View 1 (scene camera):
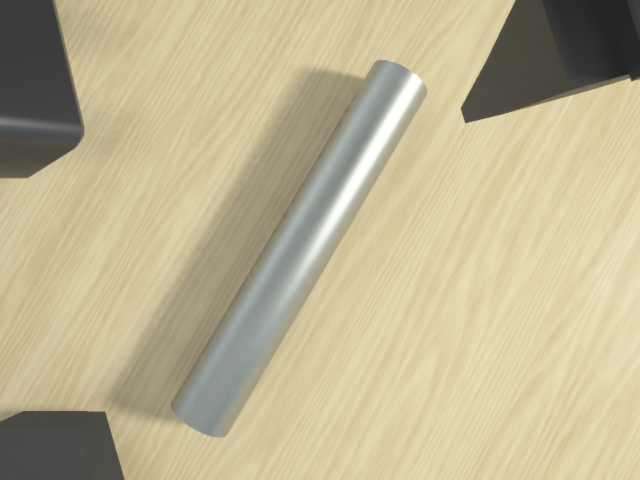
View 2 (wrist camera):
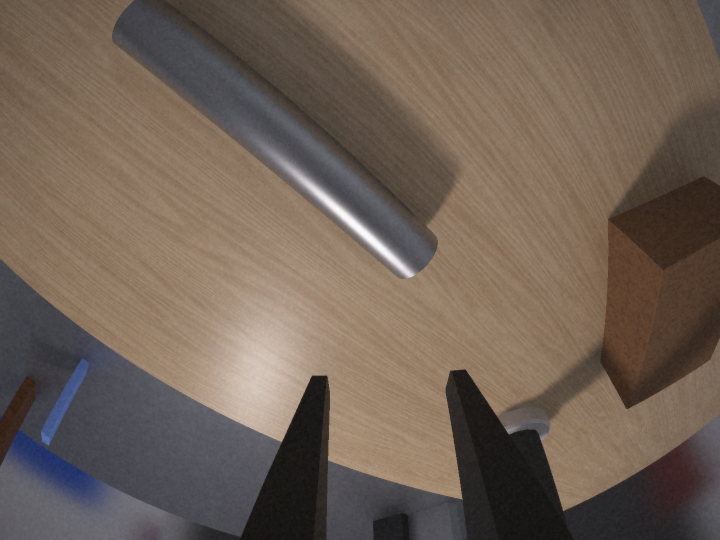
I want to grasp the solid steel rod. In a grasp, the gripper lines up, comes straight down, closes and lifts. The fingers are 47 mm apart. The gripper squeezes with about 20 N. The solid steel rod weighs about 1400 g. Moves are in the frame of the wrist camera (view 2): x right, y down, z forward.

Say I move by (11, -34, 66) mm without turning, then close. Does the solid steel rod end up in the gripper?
No.
